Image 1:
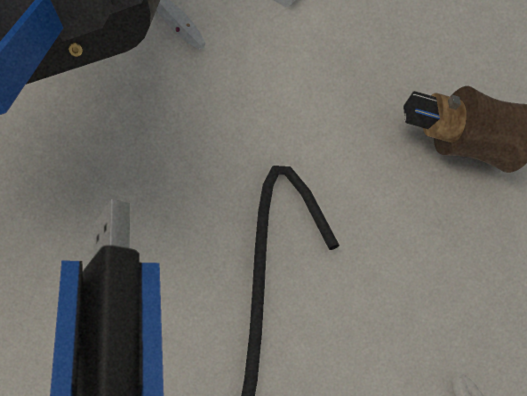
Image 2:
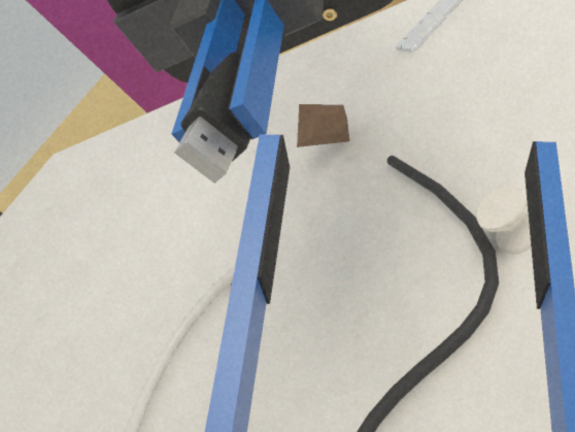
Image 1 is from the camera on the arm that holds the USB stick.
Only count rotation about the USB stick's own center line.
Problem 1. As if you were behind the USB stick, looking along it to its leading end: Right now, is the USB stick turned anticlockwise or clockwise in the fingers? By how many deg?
clockwise, 19 degrees
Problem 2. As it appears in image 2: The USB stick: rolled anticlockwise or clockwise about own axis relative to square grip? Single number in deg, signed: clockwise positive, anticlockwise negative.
-19
